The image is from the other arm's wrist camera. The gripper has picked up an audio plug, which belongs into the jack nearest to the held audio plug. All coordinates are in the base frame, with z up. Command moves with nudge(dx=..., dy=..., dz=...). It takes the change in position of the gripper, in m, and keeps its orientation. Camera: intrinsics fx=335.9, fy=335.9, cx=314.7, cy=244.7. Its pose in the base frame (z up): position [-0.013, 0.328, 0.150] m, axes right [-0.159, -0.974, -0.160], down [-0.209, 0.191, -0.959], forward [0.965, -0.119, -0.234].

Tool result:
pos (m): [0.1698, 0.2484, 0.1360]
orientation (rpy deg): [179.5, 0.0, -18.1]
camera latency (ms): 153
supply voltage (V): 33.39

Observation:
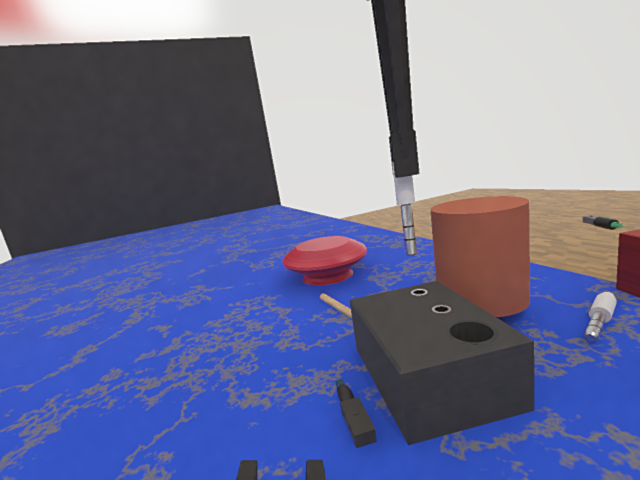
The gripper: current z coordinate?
0.1360
